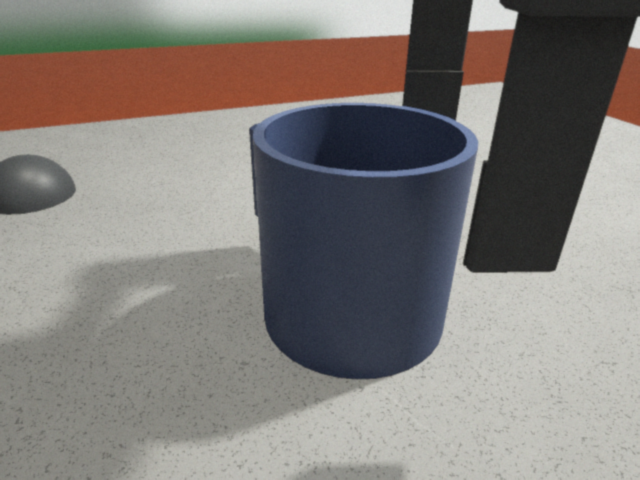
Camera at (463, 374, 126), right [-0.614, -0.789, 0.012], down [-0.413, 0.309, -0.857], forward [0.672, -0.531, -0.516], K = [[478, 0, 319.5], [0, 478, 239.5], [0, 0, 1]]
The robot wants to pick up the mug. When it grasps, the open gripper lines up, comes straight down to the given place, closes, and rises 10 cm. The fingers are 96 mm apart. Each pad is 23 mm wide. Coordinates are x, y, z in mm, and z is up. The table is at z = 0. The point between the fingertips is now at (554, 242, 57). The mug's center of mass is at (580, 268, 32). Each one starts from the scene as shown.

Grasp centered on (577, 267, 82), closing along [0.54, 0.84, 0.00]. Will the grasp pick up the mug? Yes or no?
No

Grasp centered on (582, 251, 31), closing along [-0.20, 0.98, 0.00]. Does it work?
No.

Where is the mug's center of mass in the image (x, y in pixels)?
(346, 238)
